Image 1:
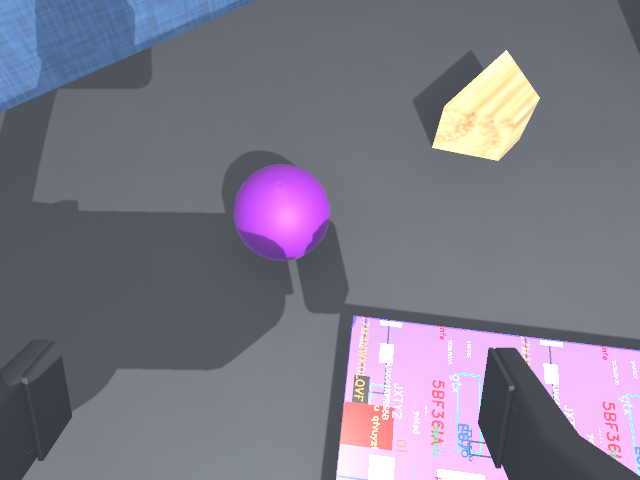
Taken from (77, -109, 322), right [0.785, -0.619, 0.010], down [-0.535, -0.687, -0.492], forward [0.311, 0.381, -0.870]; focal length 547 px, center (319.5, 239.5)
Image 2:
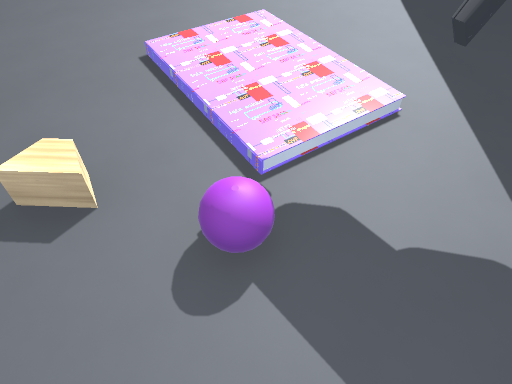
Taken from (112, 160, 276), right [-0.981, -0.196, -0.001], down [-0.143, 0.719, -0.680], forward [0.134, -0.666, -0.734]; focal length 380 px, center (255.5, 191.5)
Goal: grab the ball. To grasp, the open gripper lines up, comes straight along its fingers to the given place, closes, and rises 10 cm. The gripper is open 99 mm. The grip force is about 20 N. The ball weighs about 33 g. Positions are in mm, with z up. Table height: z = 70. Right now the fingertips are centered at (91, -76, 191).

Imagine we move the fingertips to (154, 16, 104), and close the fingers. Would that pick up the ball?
Yes
